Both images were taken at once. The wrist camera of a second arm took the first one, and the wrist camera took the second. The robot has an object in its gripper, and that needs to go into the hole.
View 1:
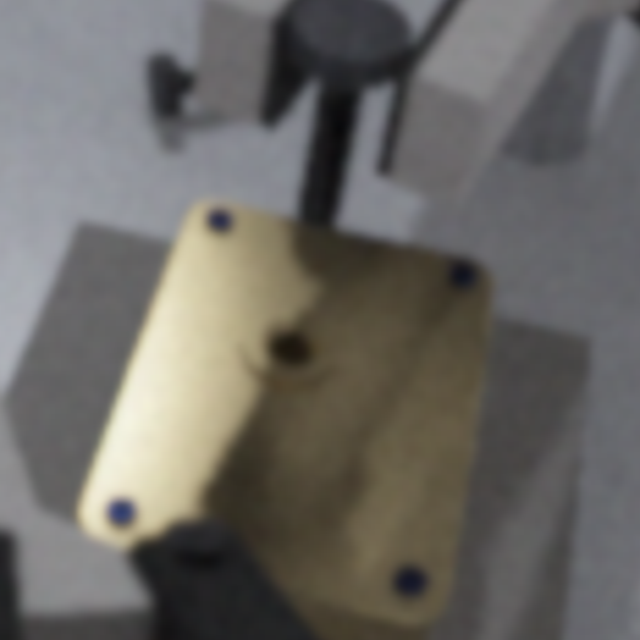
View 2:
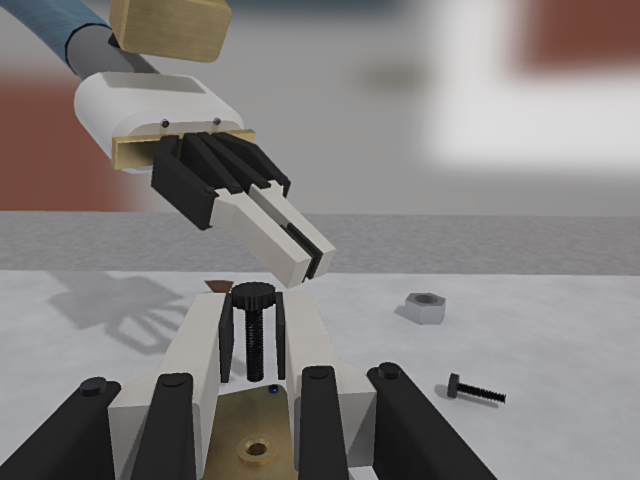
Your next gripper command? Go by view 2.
It's lined up and straight, so guide it straight in.
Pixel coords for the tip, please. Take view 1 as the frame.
(317, 214)
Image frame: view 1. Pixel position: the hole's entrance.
(291, 343)
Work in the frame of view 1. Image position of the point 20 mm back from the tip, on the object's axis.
(339, 100)
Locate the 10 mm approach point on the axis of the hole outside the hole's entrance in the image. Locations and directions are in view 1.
(301, 298)
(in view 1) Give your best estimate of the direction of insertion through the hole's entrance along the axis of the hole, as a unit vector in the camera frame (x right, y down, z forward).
[-0.01, 0.74, 0.67]
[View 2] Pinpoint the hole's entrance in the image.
(257, 446)
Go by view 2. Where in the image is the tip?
(255, 378)
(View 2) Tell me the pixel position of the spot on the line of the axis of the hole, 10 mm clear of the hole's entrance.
(256, 422)
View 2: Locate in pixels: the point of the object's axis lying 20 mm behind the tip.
(254, 323)
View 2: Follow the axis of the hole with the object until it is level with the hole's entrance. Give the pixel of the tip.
(257, 446)
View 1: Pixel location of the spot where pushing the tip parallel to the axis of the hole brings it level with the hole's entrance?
(290, 343)
